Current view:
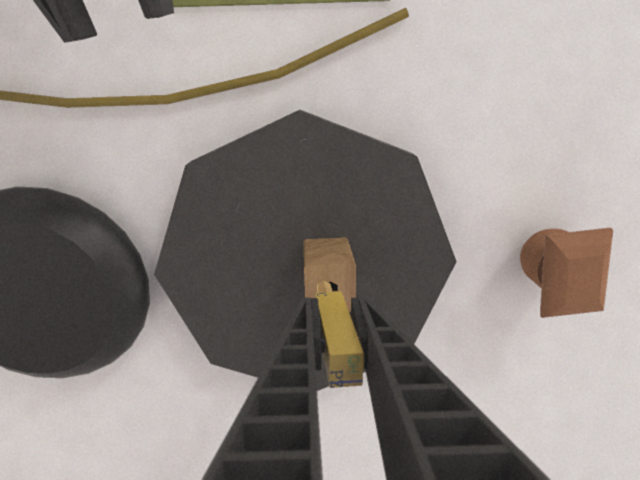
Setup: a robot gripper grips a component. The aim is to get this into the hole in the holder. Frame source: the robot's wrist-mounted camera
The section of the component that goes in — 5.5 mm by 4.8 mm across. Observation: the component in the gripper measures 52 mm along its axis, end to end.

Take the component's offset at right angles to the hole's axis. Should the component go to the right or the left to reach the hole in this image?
The right
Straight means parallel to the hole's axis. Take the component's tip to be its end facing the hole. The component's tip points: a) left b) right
a
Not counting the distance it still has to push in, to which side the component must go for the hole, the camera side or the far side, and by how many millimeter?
To the far side, 2.2 mm.
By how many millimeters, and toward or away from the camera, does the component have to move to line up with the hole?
2.2 mm away from the camera.
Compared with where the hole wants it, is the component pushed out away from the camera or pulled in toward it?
Pulled in
